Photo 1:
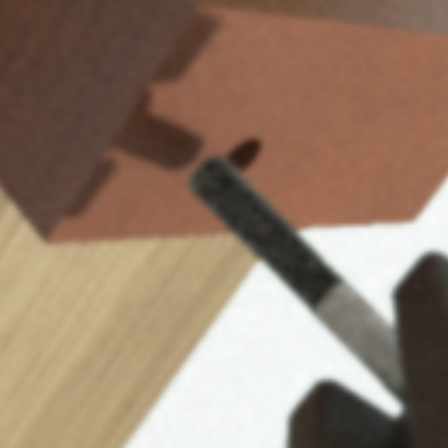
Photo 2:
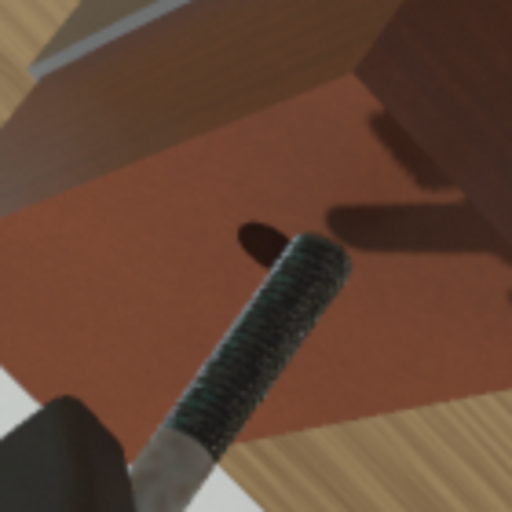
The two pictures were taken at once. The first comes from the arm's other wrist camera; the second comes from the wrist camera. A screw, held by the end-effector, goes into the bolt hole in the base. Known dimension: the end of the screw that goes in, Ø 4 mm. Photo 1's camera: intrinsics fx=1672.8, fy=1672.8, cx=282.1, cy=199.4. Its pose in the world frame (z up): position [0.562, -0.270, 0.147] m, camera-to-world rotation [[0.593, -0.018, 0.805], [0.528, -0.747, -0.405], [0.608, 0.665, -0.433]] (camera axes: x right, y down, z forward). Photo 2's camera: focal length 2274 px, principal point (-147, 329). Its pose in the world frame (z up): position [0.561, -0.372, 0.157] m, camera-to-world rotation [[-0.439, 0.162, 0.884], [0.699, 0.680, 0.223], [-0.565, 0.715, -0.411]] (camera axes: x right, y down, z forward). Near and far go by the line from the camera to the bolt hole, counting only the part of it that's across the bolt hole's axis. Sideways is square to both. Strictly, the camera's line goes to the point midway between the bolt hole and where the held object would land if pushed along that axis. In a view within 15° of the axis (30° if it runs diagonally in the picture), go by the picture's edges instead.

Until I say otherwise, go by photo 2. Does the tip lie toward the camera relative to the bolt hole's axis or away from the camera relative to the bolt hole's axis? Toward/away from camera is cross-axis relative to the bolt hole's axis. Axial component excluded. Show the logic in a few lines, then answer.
Photo 2: tip at (325, 252), bolt hole at (269, 248)
Photo 1: tip at (205, 171), bolt hole at (240, 158)
Let g be the gap along the axis, d the offset away from photo 2's camera, and s the offset to the right in photo 2
s ≈ 2.9 mm
In photo 2 it looks -1.6 mm out along the axis: 0.85 g + 0.53 d - 0.01 s = -1.6
In photo 1 it looks -2.7 mm across the axis (right is positive): 0.76 d + 0.65 s = -2.7
Solving: g = 1.9 mm, d = -6.0 mm
=> Toward
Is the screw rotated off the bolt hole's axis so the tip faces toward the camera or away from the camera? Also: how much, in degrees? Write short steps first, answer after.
Tip at (325, 252)
10 mm back along its center line: (235, 379)
If it were straight, that would be at (240, 376)
The difference has a component of 5.9 px away from the camera
At about 8.54 px/mm, that's 5.9 / 8.54 = 0.7 mm
Its rear end leans asin(0.7 / 10) = 4° that way, so its tip points toward the camera
=> Toward, 4 degrees
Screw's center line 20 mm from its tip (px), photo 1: (374, 342)
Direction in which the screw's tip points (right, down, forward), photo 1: [-0.65, -0.65, 0.38]
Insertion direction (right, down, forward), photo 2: [0.56, -0.72, 0.41]
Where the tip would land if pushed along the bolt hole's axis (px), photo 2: (341, 229)
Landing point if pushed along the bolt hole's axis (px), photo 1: (191, 155)
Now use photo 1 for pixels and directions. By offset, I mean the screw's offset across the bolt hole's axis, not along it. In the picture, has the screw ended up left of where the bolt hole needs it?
Yes
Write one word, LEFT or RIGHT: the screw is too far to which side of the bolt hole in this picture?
LEFT
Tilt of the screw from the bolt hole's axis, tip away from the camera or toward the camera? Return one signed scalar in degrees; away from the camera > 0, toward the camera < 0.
-3
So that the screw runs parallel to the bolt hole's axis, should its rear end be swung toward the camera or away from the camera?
Toward
